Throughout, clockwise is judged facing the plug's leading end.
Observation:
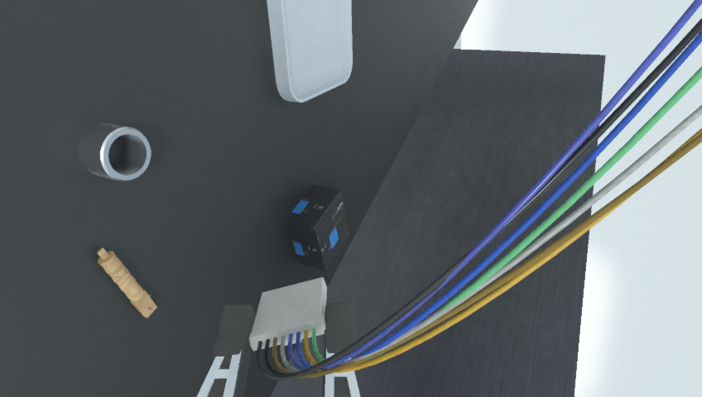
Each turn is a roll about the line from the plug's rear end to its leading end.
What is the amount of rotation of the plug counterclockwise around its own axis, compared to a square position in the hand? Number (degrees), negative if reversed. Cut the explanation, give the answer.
-16.3
